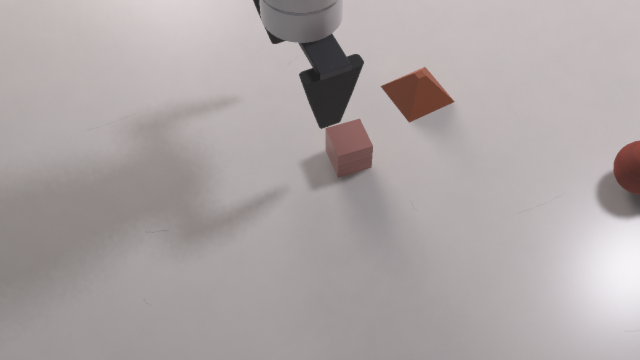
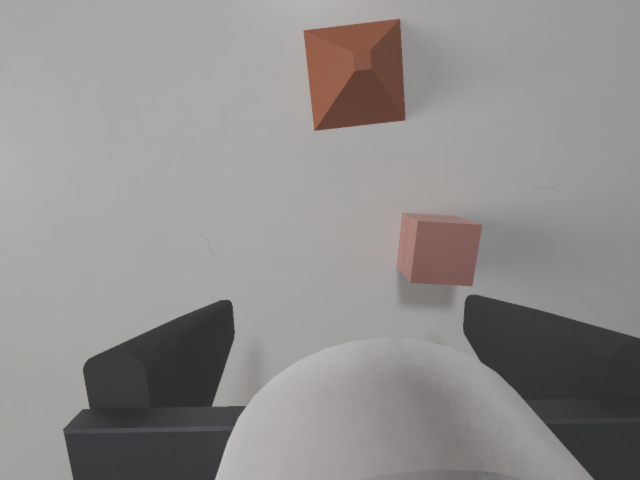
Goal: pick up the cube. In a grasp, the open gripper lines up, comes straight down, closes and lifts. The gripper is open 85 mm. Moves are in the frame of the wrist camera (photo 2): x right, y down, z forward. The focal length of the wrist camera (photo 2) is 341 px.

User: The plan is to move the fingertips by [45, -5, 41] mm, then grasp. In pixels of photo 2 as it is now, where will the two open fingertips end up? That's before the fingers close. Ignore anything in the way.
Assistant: [345, 289] and [519, 286]

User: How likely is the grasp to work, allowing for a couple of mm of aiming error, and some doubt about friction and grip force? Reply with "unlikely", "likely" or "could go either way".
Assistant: could go either way
